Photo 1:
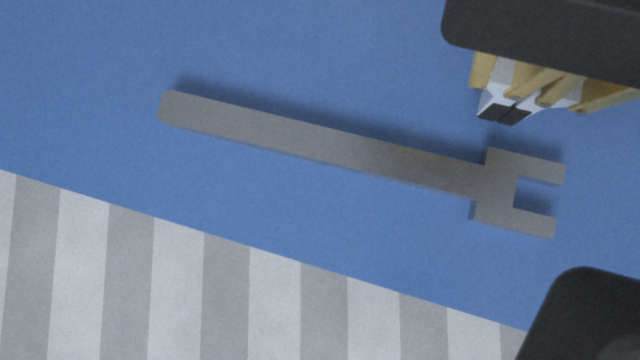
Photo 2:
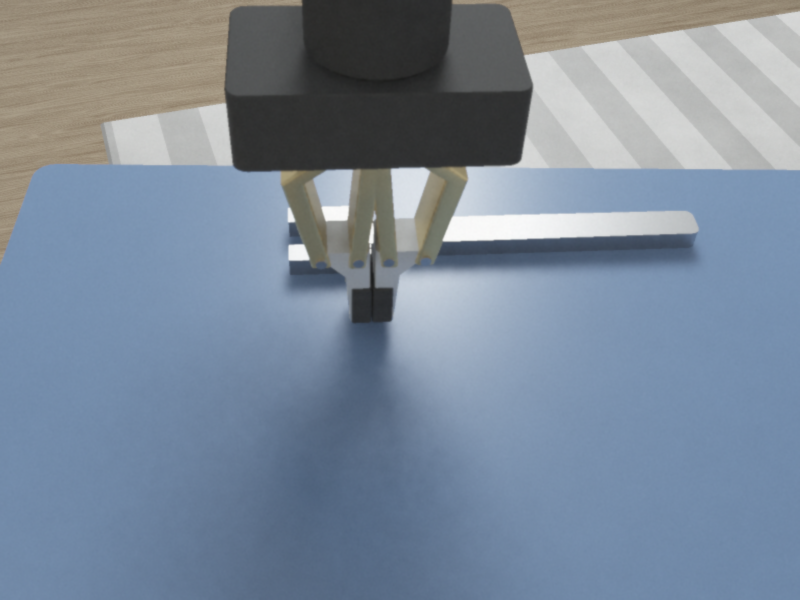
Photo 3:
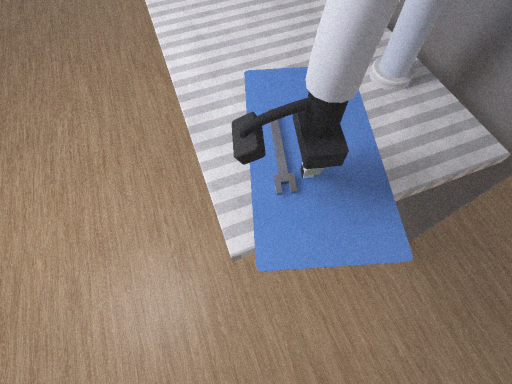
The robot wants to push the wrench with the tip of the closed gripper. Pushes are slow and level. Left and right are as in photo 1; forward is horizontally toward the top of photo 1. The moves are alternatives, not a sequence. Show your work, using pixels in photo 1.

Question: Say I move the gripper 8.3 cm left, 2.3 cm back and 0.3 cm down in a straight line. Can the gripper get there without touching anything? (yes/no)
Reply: Path of the gripper's tip: [499, 100] to [331, 146]
Height above the table: 0.5 cm to 0.2 cm
After 4.9 cm, a finger hits the wrench at [383, 144].
Answer: no

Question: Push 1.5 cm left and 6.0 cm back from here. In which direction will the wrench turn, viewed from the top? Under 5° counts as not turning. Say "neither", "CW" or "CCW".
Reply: Center of mass: [374, 158]
Path: [499, 100] to [474, 223]
Looking along the push, its line passes 5.3 cm left of the center of mass.
Pushing on the left turns it clockwise.
Answer: CW
